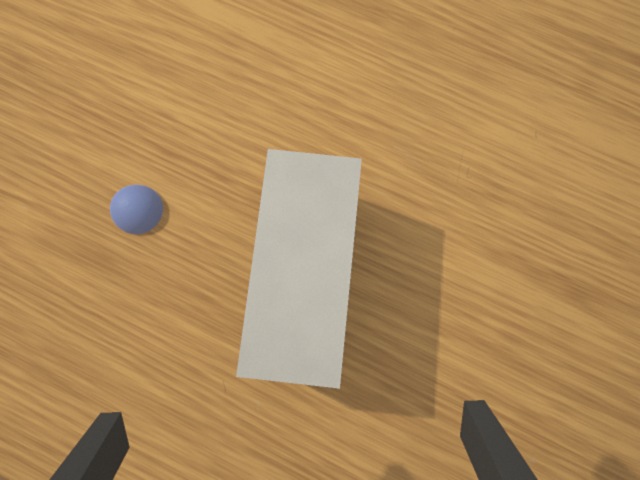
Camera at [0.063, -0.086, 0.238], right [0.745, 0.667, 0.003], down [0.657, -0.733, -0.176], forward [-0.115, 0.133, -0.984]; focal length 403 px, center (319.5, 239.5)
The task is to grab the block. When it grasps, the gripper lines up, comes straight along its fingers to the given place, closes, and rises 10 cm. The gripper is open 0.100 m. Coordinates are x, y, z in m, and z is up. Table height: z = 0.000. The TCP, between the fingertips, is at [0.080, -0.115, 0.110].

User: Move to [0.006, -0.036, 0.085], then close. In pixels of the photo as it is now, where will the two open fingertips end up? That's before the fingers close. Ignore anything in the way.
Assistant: [171, 126] and [418, 119]

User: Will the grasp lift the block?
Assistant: No.
